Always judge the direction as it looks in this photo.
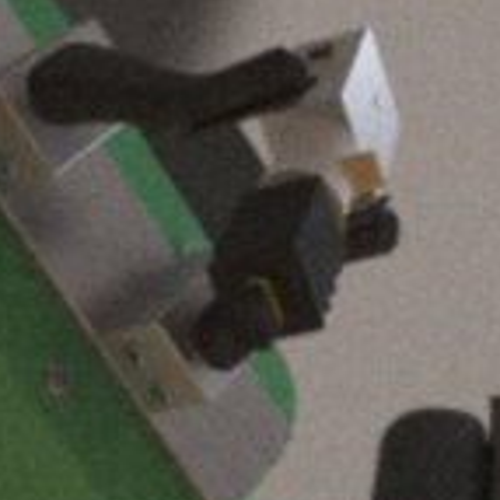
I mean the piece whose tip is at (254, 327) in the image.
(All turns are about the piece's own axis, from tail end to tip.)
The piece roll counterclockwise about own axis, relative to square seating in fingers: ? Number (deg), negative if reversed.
-13
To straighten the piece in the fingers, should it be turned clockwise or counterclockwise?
Counterclockwise
